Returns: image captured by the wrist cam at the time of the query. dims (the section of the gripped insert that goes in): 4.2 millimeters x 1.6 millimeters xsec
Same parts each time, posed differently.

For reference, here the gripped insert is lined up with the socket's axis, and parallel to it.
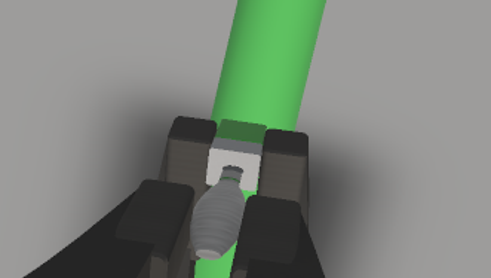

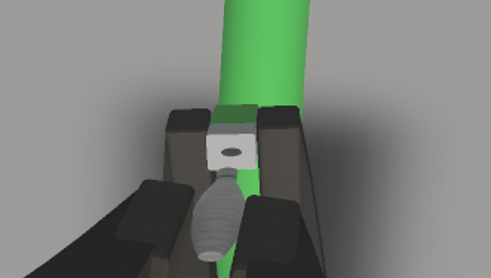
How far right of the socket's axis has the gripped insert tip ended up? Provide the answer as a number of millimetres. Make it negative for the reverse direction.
0.0
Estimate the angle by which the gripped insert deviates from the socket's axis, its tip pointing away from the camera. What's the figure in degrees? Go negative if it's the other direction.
0.4
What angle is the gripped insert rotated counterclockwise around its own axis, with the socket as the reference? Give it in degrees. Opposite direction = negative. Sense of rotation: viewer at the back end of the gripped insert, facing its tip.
0.0

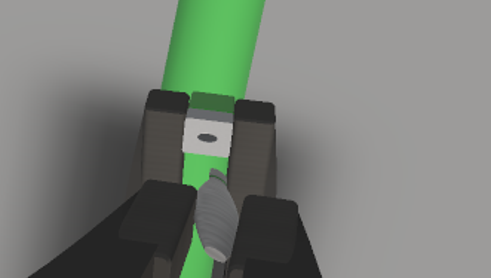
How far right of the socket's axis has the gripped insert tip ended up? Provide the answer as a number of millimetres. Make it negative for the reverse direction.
3.4
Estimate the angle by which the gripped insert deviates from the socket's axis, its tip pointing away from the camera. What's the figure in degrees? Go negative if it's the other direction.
1.6
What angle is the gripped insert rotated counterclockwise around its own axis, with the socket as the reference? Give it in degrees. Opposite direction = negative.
-27.8

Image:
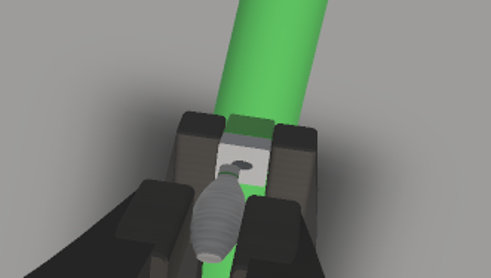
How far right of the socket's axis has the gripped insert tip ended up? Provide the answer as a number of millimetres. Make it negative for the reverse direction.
-2.2
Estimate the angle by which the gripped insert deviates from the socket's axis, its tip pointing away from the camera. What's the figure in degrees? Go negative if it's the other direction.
-2.2
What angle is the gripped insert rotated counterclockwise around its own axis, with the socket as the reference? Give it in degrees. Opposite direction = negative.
0.0

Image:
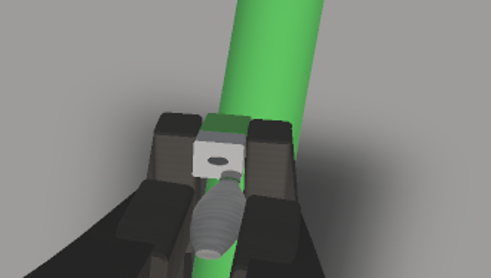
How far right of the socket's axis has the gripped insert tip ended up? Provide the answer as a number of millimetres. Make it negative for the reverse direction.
3.6
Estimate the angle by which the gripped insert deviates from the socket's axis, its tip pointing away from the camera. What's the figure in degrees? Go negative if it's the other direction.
0.0
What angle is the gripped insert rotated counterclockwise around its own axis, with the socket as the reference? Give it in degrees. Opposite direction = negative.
-0.2

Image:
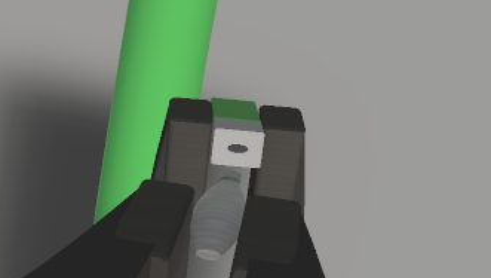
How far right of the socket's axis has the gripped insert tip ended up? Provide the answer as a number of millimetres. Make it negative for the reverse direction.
-2.2
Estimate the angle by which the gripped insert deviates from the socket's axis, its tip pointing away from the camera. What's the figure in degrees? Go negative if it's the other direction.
3.7
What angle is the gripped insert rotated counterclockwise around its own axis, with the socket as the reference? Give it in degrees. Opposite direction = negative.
-0.3

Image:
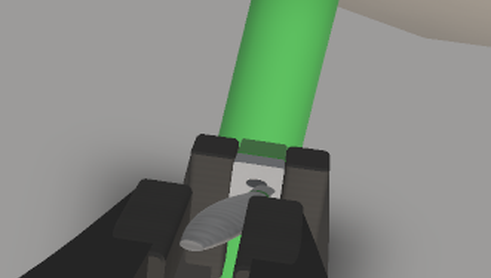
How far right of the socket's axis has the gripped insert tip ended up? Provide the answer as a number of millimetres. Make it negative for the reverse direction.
2.1
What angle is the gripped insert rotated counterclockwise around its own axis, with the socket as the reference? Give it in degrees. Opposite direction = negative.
0.5

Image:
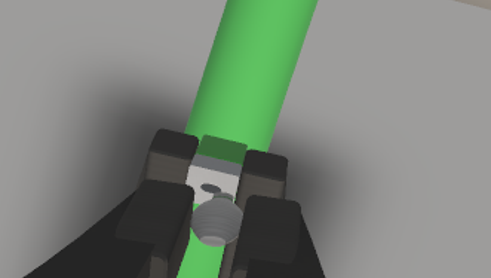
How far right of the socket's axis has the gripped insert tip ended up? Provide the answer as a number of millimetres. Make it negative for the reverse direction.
3.0
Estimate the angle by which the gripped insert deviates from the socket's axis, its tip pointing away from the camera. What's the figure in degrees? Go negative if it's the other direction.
10.4
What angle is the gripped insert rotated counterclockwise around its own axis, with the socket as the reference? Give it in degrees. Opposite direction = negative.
5.3
